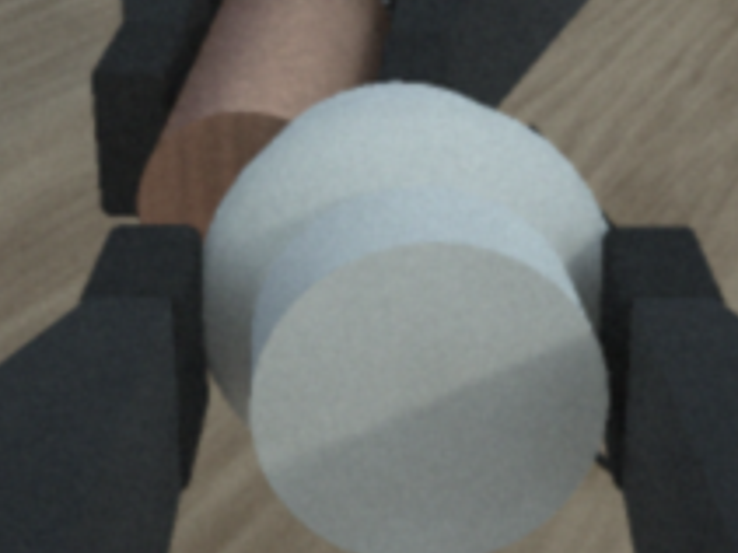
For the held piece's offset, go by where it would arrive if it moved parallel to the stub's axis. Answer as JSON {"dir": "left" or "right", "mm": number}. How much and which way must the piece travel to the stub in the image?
{"dir": "left", "mm": 14.0}

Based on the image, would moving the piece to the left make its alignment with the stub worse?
No

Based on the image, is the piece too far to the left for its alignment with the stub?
No

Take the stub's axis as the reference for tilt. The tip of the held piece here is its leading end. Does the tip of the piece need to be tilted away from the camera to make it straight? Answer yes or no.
no

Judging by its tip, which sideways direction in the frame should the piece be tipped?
Right

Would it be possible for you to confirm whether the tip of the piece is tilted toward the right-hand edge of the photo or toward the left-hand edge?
It is tilted toward the left-hand edge.

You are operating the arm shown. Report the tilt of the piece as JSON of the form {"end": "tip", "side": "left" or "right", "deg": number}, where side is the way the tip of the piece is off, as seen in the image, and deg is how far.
{"end": "tip", "side": "left", "deg": 6}
